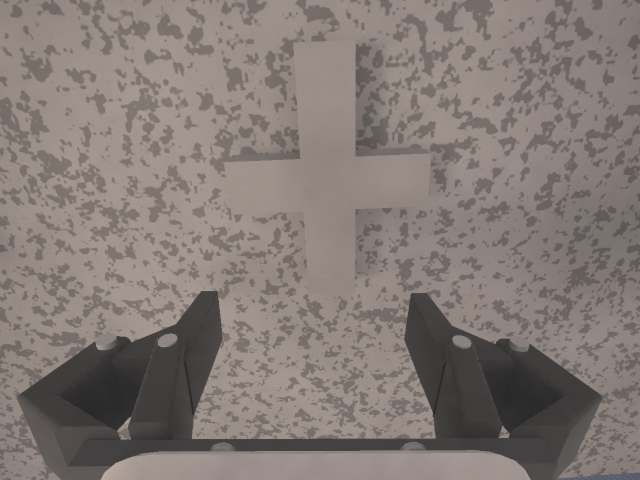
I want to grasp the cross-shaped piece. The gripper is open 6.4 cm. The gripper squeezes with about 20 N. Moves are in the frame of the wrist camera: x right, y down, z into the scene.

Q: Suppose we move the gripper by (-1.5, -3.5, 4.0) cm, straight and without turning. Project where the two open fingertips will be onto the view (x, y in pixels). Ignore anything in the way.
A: (213, 219) and (353, 221)

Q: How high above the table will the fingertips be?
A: 3.7 cm

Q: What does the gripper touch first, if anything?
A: Nothing
